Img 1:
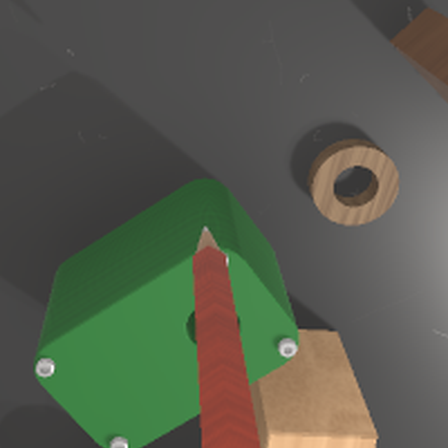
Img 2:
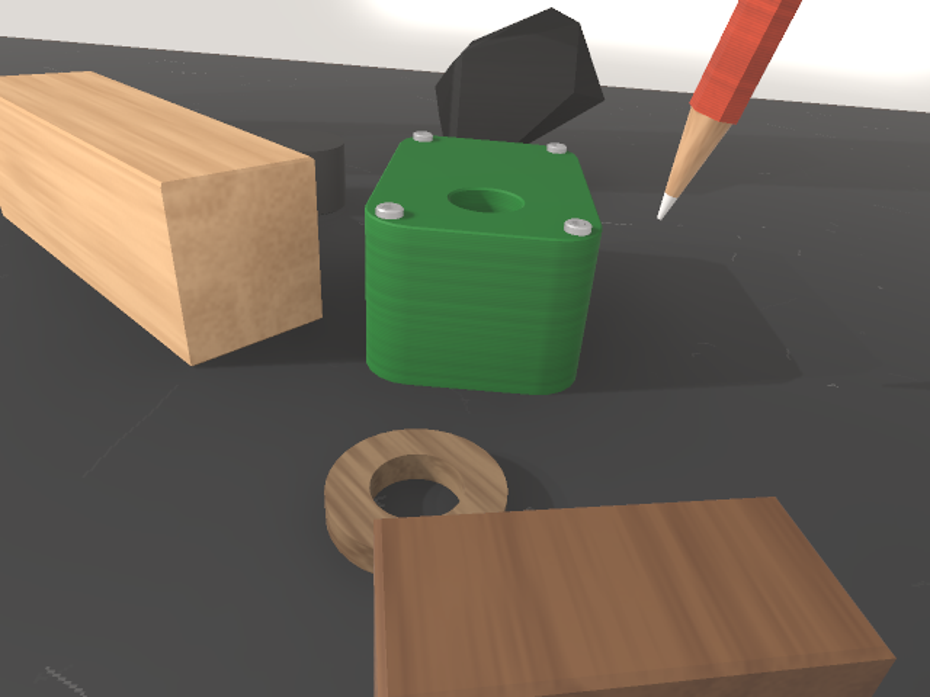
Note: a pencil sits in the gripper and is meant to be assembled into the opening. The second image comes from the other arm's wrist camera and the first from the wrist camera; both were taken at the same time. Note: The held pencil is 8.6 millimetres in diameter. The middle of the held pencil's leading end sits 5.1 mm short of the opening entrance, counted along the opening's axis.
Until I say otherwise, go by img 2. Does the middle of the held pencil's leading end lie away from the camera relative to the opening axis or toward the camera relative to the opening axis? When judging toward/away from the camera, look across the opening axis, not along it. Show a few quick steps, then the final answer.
Img 2: leading end at (659, 218), opening at (486, 199)
Img 1: leading end at (205, 228), opening at (212, 327)
Let g be the gap along the axis, d the offset away from img 2's camera, and s the offset to the right in img 2
s ≈ 33.6 mm
In img 2 it looks -0.7 mm out along the axis: 0.95 g + 0.31 d - 0.04 s = -0.7
In img 1 it looks 1.2 mm across the axis (right is positive): -0.94 d - 0.35 s = 1.2
Solving: g = 5.2 mm, d = -13.8 mm
Answer: Toward
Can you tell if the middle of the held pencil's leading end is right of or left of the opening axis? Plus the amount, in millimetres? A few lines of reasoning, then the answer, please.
Leading end at (659, 218), opening at (486, 199)
Gap along the axis ≈ 5.1 mm
Pushed straight in, it lands at (653, 245)
Its miss has a component of 171.6 px right
Scale that way ≈ 5.11 px/mm
Offset = 171.6 / 5.11 = 33.6 mm
Answer: 33.6 mm right
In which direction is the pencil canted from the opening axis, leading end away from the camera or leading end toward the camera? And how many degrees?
4 deg away
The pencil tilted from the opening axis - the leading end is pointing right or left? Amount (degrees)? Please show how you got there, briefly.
Leading end at (659, 218)
30 mm back along its center line: (744, 49)
If it were straight, that would be at (700, 38)
The difference has a component of 44.4 px right
At about 6.53 px/mm, that's 44.4 / 6.53 = 6.8 mm
Its rear end leans asin(6.8 / 30) = 13° that way, so its leading end points left
Answer: 13 deg left
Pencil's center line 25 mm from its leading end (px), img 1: (210, 276)
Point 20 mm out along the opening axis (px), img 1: (220, 392)
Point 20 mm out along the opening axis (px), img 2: (494, 99)
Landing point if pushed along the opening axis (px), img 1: (203, 215)
